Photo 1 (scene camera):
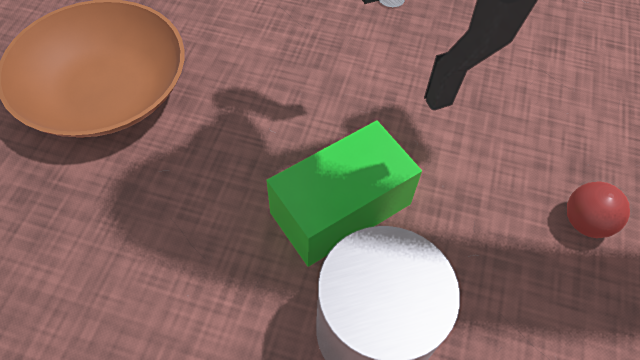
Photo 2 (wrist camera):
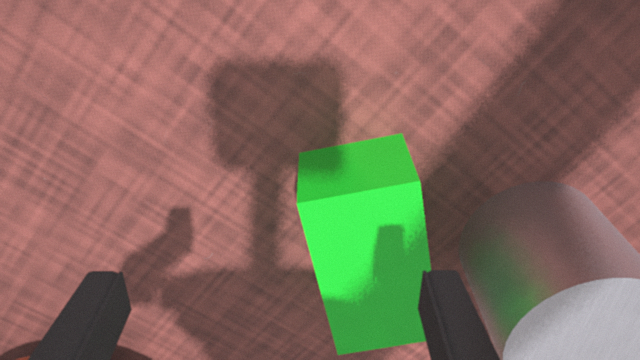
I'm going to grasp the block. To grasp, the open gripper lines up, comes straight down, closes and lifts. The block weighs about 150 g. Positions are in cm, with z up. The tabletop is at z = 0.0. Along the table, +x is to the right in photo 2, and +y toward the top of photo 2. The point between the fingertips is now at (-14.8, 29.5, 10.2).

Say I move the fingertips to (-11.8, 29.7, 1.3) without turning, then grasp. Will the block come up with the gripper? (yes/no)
no

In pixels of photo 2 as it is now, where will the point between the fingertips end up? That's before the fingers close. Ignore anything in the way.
(359, 139)

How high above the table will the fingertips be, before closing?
1.3 cm

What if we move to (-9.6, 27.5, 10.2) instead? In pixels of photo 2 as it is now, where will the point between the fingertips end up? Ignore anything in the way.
(459, 343)

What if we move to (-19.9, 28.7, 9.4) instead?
(99, 296)
